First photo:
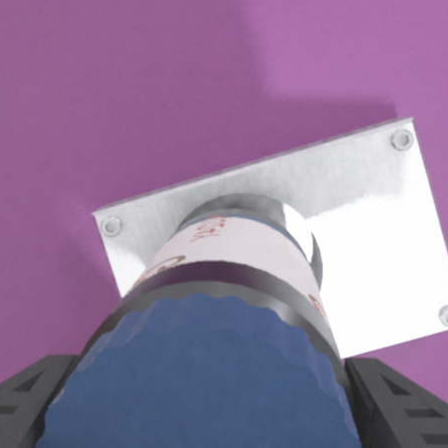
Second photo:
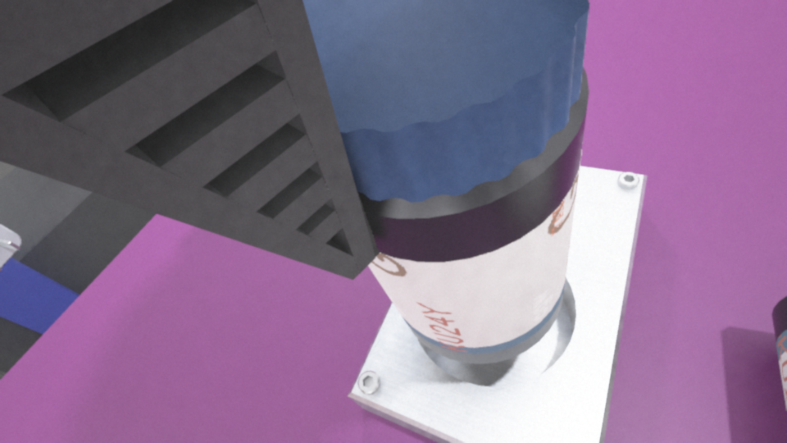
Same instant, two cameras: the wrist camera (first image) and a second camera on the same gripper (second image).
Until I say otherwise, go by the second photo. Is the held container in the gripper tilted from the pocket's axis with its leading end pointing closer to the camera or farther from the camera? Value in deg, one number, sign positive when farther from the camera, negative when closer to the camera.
1.6

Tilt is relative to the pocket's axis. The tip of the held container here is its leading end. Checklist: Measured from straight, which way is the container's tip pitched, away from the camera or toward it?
The tip is pitched 1.6° away from the camera.
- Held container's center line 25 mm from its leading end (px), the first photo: [226, 320]
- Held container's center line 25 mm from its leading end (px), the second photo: [465, 236]
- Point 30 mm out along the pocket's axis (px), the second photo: [482, 252]

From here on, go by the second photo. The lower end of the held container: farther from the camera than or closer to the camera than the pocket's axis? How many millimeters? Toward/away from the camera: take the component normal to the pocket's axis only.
1.6 mm closer

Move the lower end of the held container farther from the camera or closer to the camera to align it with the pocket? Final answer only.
Farther
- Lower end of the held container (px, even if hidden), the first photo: [233, 285]

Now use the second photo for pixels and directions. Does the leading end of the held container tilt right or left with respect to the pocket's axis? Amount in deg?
1.5° right

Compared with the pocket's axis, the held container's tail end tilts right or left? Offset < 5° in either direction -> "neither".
neither
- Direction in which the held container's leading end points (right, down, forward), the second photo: [0.26, 0.56, 0.79]
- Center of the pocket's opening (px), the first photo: [243, 271]
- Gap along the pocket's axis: 16.4 mm
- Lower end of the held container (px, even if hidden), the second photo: [477, 284]
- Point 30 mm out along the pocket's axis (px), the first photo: [243, 306]
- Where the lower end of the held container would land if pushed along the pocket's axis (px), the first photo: [234, 269]
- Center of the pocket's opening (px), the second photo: [489, 303]
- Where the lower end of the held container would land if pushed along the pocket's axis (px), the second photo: [482, 309]

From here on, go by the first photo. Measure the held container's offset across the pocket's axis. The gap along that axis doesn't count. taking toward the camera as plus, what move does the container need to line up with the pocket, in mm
-0.8 mm
